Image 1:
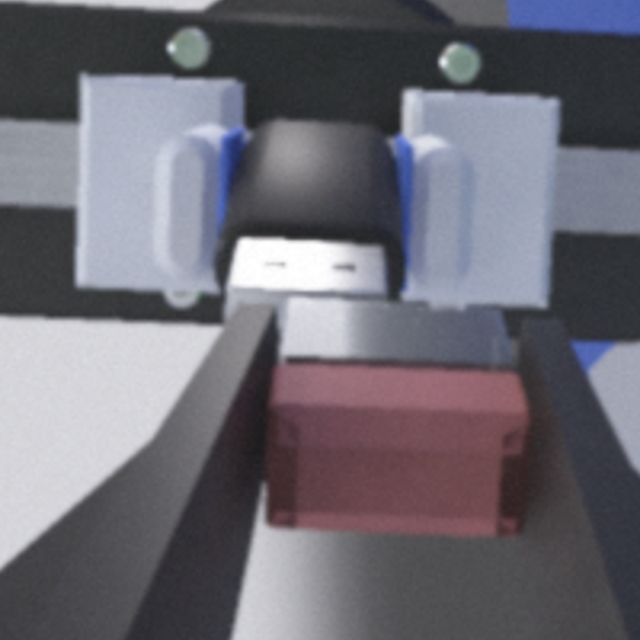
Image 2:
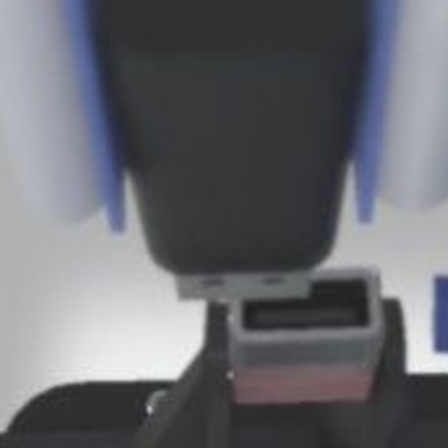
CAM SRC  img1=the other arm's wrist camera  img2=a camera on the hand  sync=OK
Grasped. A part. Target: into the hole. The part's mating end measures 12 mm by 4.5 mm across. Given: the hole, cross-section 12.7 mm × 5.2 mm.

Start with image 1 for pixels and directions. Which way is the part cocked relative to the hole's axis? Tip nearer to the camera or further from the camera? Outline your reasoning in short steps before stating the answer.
Tip at (306, 316)
50 mm back along its center line: (319, 158)
If it were straight, that would be at (317, 179)
The difference has a component of 21.7 px nearer to the camera
At about 9.53 px/mm, that's 21.7 / 9.53 = 2.3 mm
Its rear end leans asin(2.3 / 50) = 3° that way, so its tip points further from the camera
=> Further
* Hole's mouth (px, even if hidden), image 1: (389, 355)
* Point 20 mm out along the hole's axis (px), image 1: (383, 280)
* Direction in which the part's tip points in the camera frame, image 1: [0.05, 0.31, -0.95]
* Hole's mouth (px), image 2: (305, 304)
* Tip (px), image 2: (242, 276)
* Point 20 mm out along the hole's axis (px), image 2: (312, 227)
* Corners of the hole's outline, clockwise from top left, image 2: (239, 282), (367, 277), (371, 327), (241, 332)
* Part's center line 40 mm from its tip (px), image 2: (235, 82)
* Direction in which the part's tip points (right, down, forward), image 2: [0.01, 0.39, 0.92]
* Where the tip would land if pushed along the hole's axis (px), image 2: (243, 307)
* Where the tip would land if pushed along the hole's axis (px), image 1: (303, 351)
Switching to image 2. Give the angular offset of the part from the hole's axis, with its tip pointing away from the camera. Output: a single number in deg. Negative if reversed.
3
